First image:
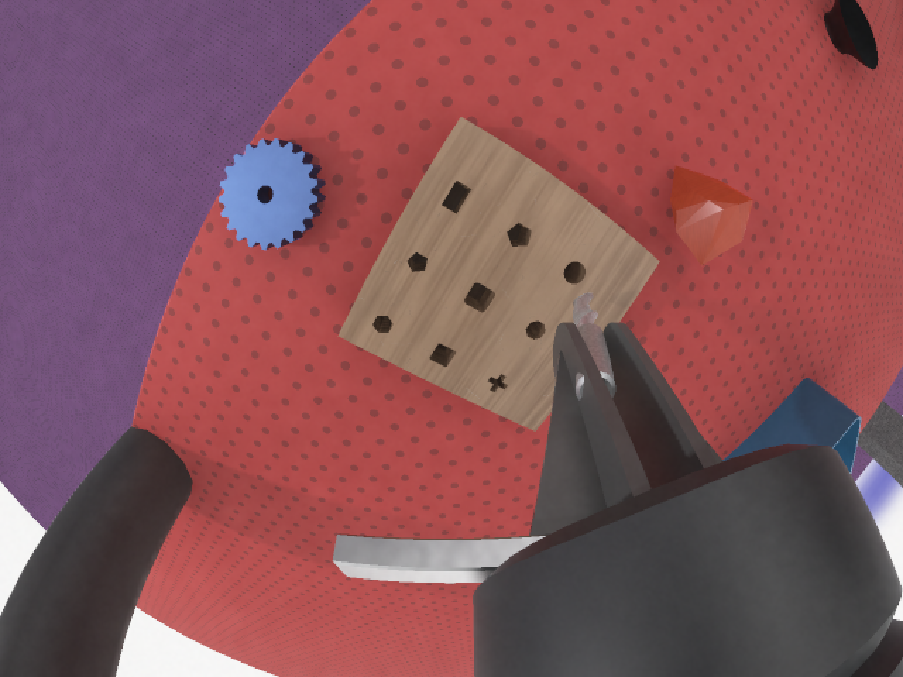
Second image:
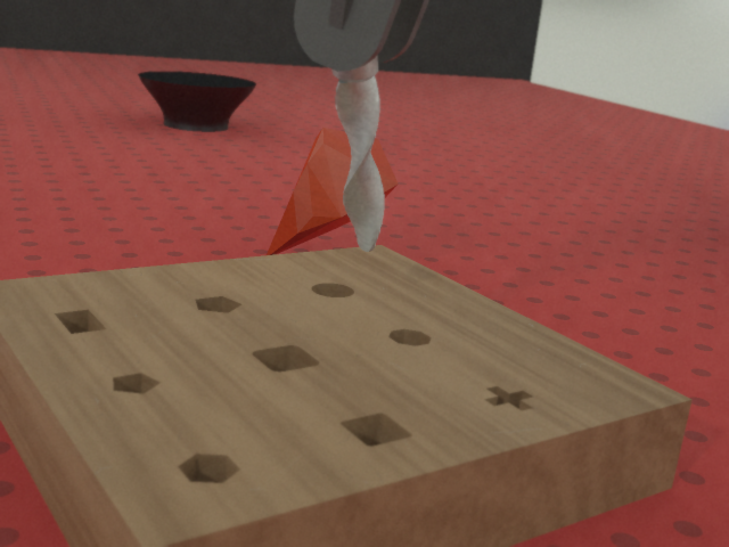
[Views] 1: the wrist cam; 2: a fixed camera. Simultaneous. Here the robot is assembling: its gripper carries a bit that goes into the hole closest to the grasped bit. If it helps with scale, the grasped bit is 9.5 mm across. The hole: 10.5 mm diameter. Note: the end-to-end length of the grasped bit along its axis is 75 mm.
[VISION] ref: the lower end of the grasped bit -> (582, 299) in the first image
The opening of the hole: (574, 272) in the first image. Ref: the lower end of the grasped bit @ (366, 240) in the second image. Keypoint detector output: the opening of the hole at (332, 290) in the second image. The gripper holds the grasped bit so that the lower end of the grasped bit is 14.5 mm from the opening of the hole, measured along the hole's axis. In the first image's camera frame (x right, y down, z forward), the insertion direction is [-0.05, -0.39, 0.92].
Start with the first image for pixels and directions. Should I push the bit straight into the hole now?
Not yet. Tilt the bit's tail end 19.6° right, pivoting on its leading end. Shift the bit 0.0011 m right and 0.0080 m toward the top of the picture. Then push it straight in.
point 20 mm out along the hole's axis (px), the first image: (592, 284)
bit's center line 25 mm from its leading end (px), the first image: (586, 319)
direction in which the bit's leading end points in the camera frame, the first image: [0.29, -0.38, 0.88]
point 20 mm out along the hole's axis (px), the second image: (340, 210)
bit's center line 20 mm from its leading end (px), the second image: (361, 165)
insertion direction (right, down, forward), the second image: [-0.10, 0.95, 0.30]
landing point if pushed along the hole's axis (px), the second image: (360, 298)
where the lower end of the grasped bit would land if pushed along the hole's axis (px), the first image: (570, 290)
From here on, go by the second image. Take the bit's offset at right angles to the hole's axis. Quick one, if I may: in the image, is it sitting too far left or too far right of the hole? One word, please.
right
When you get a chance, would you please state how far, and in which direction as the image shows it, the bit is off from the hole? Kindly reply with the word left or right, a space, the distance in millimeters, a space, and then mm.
right 6.8 mm
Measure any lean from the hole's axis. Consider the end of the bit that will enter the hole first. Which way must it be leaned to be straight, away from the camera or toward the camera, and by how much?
Toward the camera, 17.8°
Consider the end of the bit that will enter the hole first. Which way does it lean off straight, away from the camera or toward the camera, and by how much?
Away from the camera, 17.8°
